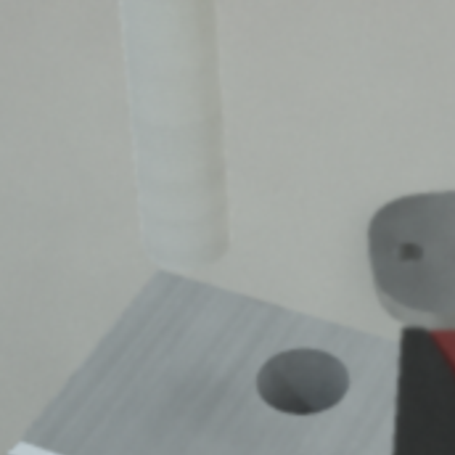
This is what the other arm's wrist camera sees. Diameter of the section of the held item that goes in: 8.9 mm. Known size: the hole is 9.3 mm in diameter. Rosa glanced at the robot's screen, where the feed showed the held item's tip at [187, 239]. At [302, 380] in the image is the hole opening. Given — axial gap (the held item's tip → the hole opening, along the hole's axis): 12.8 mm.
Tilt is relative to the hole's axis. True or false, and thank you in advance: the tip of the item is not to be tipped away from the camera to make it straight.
True
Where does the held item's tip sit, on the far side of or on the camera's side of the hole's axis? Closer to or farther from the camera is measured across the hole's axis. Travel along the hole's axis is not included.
far side
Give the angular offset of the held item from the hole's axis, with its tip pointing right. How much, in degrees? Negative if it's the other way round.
1
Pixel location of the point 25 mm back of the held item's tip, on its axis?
[170, 32]
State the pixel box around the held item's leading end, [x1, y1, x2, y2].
[142, 209, 232, 270]
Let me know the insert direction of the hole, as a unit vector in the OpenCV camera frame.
[0.02, 0.88, 0.47]
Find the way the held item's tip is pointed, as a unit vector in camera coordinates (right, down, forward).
[0.03, 0.86, 0.50]
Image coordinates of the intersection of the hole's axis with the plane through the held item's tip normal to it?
[299, 279]
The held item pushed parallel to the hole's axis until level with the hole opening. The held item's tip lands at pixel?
[193, 339]
